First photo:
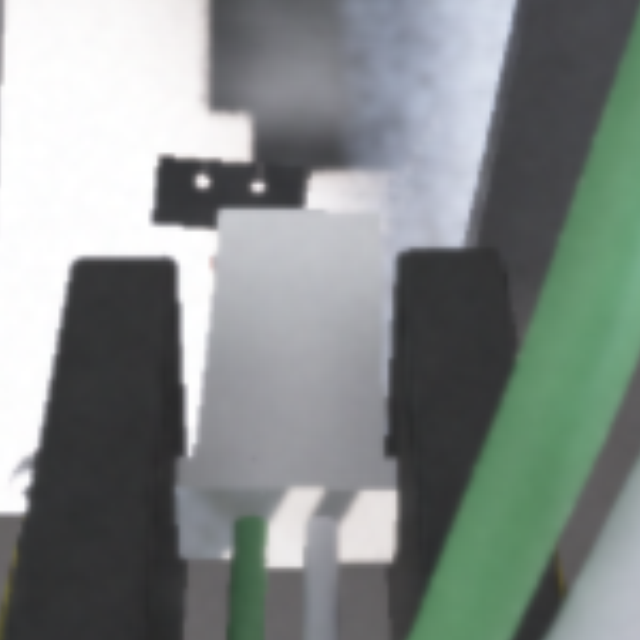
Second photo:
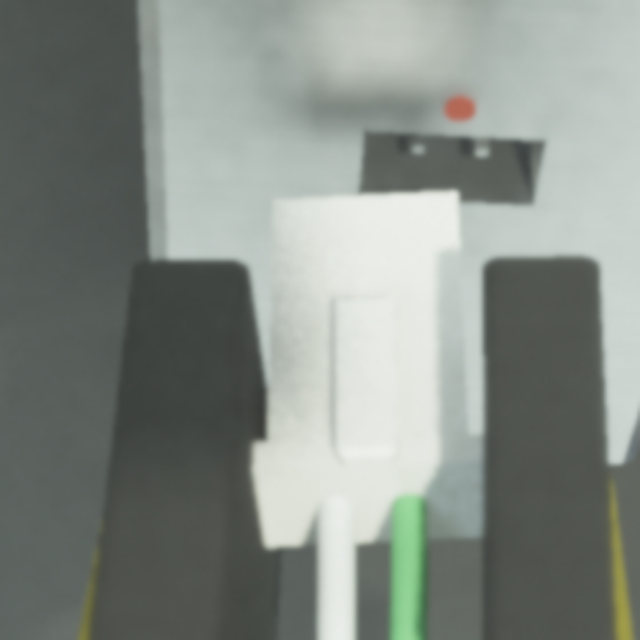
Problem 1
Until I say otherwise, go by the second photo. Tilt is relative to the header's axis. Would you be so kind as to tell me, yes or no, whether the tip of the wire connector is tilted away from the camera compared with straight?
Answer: Yes

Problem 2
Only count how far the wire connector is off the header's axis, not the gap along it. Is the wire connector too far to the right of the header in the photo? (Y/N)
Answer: N

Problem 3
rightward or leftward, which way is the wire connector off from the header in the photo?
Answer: leftward

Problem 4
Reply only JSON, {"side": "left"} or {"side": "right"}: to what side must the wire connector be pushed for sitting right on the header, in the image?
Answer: {"side": "right"}

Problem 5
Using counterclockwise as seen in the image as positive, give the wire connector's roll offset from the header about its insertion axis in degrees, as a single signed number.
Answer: 7
